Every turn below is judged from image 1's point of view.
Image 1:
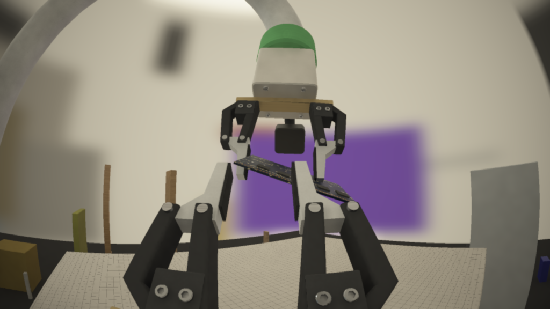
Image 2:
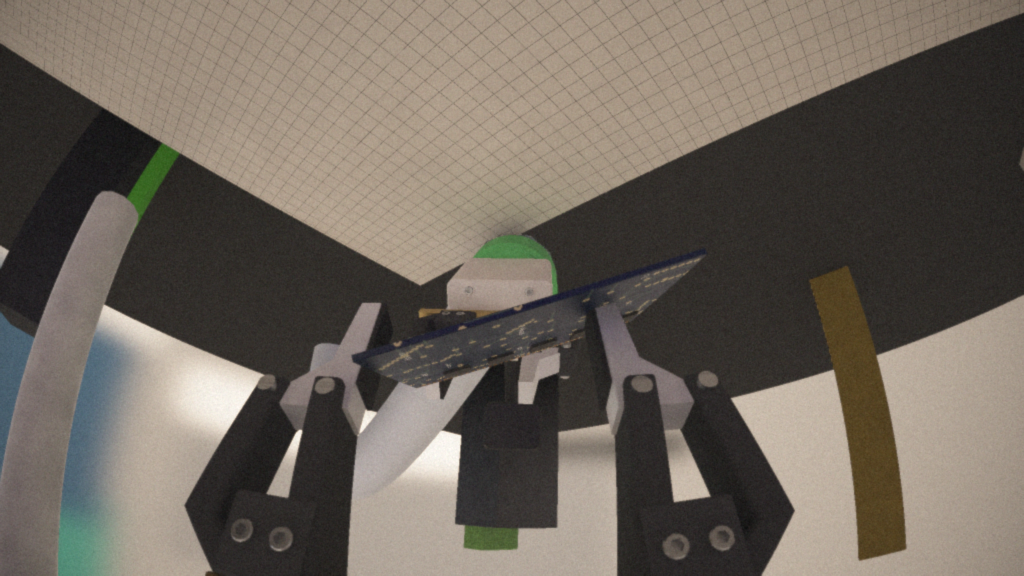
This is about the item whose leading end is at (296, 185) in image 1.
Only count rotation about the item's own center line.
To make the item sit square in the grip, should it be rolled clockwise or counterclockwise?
counterclockwise
